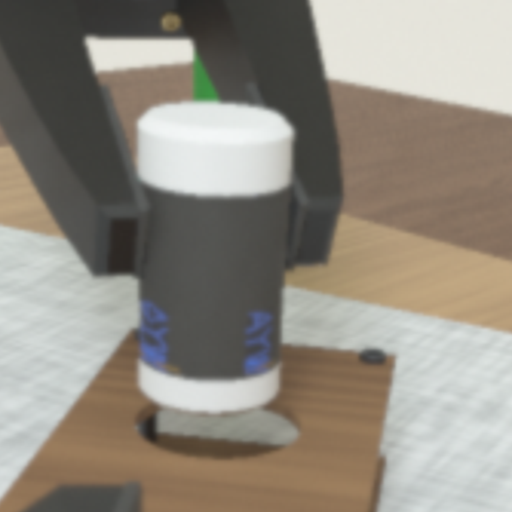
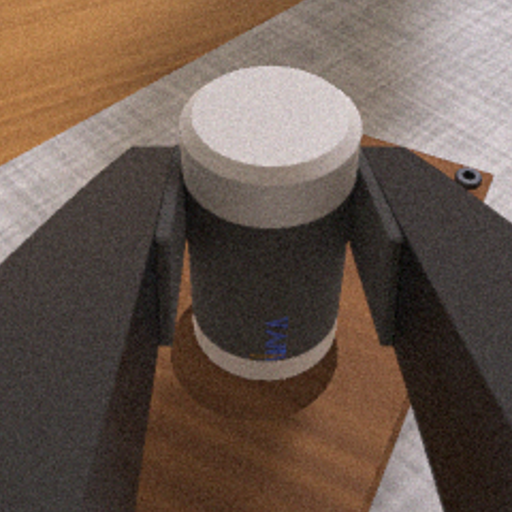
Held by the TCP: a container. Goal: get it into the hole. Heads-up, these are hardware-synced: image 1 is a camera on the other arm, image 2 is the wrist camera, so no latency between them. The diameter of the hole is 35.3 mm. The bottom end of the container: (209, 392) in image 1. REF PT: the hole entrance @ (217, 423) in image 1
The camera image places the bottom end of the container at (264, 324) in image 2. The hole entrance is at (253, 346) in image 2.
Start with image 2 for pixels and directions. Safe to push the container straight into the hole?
Yes. It's lined up and straight, so guide it straight in.
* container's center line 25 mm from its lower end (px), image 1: (211, 275)
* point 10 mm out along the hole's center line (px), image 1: (218, 379)
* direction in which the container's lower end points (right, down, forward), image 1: [-0.06, 0.86, 0.50]
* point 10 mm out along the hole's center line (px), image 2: (254, 317)
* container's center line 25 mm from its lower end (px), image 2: (266, 242)
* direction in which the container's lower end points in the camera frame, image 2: [0.01, 0.71, 0.70]
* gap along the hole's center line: 7 mm
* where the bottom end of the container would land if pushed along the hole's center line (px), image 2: (263, 345)
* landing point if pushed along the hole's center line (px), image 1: (208, 424)
